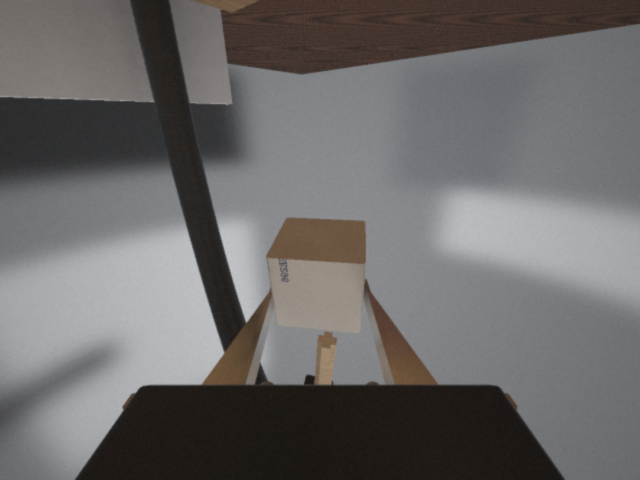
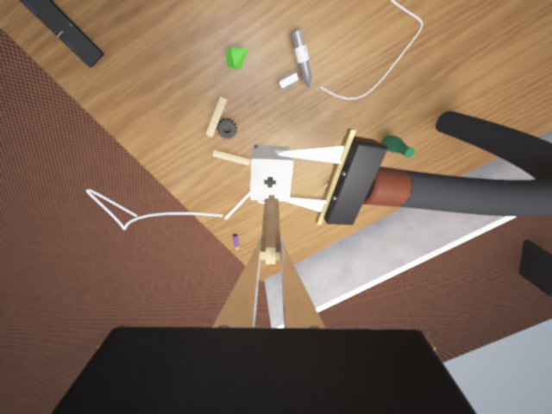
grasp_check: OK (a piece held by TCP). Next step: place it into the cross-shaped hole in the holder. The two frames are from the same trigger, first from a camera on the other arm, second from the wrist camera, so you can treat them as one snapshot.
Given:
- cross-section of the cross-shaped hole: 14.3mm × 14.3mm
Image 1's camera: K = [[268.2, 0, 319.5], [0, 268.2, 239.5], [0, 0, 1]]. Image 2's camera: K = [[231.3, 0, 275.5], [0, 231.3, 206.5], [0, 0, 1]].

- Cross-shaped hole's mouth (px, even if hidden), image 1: (324, 301)
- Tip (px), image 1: (327, 339)
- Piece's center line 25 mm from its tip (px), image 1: (325, 359)
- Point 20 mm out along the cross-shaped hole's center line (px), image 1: (324, 322)
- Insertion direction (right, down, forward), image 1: [-0.02, -0.85, -0.52]
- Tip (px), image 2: (271, 200)
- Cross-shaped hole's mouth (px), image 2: (270, 182)
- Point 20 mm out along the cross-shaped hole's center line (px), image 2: (270, 190)
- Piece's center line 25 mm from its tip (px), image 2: (271, 213)
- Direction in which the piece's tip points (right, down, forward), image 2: [-0.01, -0.47, 0.88]
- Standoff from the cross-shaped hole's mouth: 38 mm
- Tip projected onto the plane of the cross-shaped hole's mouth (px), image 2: (270, 183)
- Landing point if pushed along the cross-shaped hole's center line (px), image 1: (326, 302)
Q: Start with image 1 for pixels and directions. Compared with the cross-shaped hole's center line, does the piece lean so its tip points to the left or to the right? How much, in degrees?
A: 4 degrees right
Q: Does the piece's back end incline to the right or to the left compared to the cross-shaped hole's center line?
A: Left
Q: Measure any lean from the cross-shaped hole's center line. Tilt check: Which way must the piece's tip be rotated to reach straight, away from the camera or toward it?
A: The tip must be rotated 2° away from the camera.
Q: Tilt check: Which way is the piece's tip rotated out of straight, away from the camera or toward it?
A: The tip is rotated 2° toward the camera.
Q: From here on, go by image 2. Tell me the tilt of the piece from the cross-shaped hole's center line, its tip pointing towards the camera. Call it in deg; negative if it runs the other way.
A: -4
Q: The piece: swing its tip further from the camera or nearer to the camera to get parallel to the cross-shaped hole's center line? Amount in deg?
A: 4 degrees nearer
